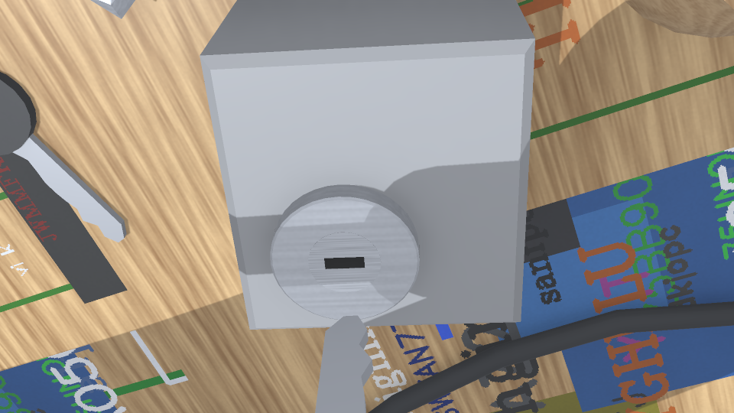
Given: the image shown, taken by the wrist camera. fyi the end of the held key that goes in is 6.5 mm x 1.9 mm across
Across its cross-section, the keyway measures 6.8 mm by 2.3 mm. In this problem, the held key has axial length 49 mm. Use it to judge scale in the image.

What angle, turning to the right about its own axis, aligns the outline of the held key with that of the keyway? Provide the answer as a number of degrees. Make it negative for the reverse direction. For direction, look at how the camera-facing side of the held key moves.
1.8

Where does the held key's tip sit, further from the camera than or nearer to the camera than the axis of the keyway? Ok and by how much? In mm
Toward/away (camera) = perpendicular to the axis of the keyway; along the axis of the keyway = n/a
7.9 mm nearer

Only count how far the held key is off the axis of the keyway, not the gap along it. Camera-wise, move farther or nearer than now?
Farther

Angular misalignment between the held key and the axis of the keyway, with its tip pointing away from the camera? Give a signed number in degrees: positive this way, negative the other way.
0.0
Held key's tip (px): [351, 321]
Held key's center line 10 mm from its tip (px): [347, 372]
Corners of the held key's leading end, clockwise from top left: [343, 316], [357, 315], [359, 326], [345, 327]
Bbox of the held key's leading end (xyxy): [343, 315, 359, 327]
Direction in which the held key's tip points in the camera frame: [0.03, -0.51, 0.86]
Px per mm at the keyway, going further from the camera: 4.8
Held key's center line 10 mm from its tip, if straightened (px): [347, 372]
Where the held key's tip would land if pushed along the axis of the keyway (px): [359, 224]
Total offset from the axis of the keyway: 8.1 mm
